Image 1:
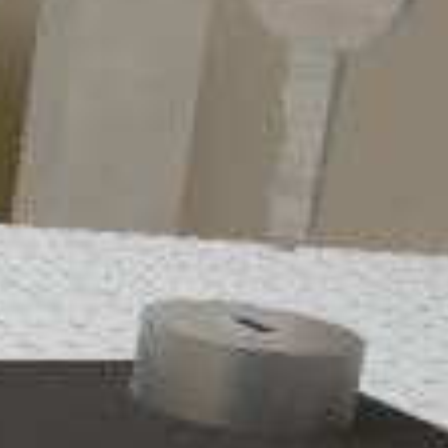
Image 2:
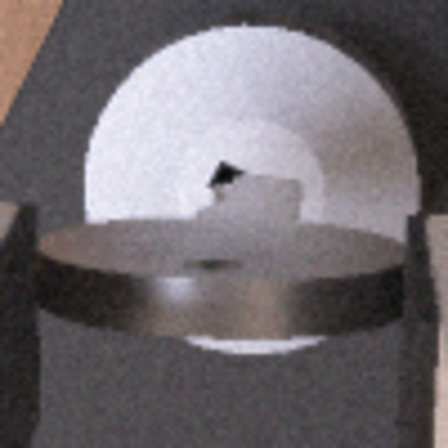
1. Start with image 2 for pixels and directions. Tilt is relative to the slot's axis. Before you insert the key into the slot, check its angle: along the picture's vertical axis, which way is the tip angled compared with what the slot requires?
Down
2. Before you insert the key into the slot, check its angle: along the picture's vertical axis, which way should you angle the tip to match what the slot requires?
Up
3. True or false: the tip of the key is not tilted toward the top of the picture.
True
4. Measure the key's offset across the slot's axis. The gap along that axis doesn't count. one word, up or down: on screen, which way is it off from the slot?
up
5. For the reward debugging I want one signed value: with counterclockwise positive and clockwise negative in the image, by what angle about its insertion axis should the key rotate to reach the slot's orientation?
-26.0°
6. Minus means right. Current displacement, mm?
-1.2 mm
